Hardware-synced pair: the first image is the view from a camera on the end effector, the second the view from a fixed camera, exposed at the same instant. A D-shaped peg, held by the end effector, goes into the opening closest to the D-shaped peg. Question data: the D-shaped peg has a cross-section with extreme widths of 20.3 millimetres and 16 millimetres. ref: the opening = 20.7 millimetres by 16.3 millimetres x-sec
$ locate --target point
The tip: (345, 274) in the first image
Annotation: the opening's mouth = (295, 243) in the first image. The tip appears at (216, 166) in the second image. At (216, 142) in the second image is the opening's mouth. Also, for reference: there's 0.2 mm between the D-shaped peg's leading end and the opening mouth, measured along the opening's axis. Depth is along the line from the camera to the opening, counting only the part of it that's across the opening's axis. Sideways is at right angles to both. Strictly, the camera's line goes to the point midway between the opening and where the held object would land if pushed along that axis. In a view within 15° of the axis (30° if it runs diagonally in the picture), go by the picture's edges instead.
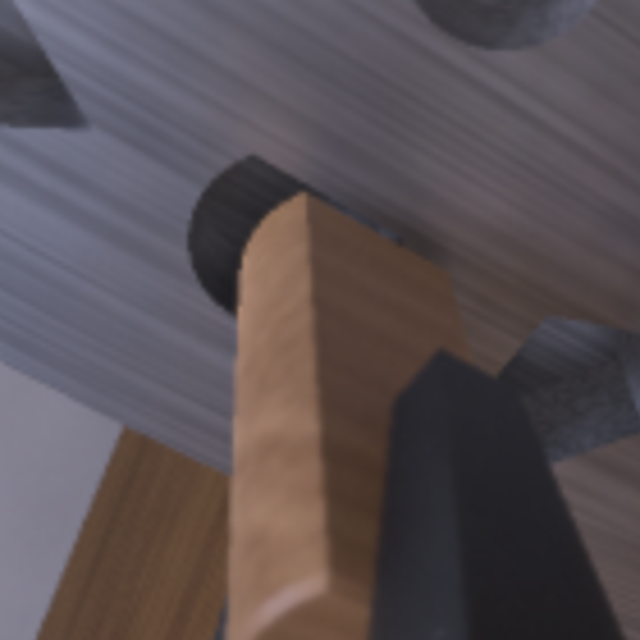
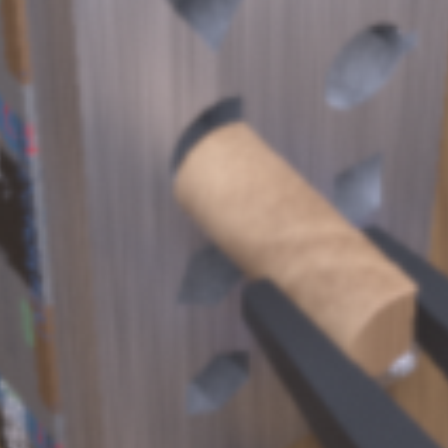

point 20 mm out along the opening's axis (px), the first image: (299, 363)
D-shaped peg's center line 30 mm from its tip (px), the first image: (366, 474)
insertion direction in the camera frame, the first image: [-0.07, -0.37, 0.93]
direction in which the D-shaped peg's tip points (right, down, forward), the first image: [-0.07, -0.37, 0.93]
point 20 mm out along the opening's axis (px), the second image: (283, 206)
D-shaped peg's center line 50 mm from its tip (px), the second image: (387, 333)
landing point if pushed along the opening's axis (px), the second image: (215, 165)
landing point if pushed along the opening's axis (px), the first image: (345, 273)
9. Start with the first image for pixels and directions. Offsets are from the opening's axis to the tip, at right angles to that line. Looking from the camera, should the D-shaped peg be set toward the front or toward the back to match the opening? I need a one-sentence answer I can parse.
It should be set toward the front.
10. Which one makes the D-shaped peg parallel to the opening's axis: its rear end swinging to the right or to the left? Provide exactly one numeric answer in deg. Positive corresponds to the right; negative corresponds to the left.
0
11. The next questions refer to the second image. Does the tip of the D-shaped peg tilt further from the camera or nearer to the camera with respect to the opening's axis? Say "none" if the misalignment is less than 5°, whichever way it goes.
none
